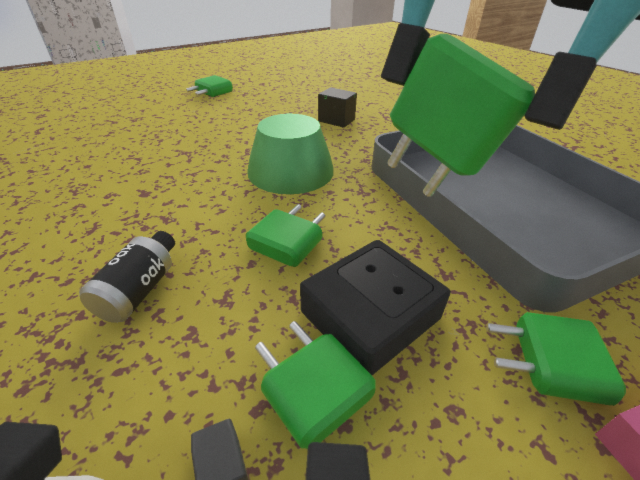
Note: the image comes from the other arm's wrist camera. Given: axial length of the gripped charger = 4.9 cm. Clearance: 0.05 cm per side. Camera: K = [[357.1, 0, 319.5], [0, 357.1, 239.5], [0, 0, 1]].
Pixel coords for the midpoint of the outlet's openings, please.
[384, 278]
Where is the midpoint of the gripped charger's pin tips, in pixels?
[409, 179]
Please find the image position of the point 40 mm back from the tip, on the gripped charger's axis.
[468, 87]
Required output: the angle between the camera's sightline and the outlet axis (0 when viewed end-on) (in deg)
45°
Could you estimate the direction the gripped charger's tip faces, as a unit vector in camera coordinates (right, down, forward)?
[-0.31, 0.64, 0.70]
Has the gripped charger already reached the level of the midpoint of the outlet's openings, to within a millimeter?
no
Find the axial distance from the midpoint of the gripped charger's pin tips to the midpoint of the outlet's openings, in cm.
5.60 cm
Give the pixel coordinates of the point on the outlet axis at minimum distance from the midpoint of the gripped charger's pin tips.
[402, 182]
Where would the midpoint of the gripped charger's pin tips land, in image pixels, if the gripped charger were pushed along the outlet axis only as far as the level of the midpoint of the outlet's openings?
[389, 275]
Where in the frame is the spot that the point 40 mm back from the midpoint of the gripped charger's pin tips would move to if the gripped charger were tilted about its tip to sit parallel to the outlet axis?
[429, 75]
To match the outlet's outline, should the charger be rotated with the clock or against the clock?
with
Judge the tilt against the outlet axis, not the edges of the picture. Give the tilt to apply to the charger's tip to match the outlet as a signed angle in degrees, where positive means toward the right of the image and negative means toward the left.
+19°
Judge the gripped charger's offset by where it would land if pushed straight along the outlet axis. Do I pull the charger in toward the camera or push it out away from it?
Pull it in toward the camera, 3.4 mm.
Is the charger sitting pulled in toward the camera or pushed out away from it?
Pushed out away from the camera, 3.4 mm.
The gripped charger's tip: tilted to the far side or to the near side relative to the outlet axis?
far side
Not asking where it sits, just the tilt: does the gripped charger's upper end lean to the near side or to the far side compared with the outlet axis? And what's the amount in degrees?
near side, 2°
